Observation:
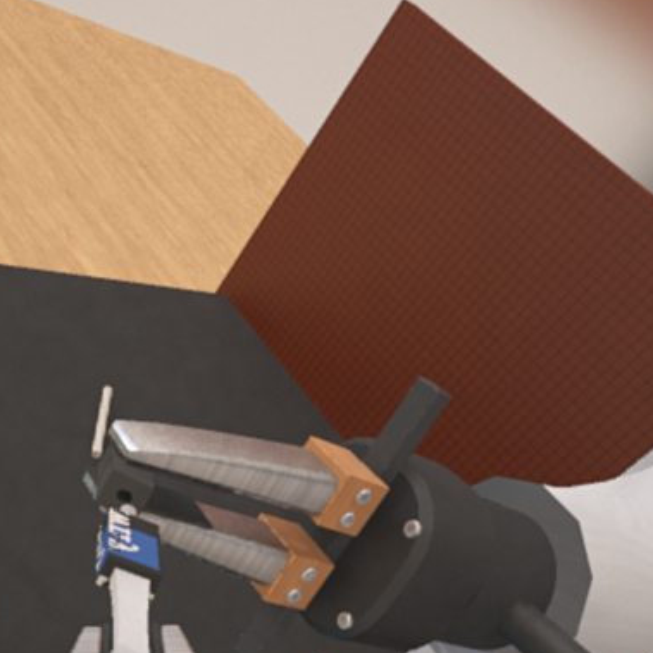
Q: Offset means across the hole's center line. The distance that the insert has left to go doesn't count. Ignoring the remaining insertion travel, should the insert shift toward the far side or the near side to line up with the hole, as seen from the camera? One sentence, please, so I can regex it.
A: It should shift toward the far side.

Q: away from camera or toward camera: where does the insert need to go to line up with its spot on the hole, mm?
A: away from camera, 1.3 mm

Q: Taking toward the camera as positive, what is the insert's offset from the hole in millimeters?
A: 1.3 mm

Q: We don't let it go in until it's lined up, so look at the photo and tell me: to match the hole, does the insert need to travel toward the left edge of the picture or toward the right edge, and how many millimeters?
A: Toward the left edge, 0.9 mm

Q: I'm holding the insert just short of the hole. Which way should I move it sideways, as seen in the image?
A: Left.
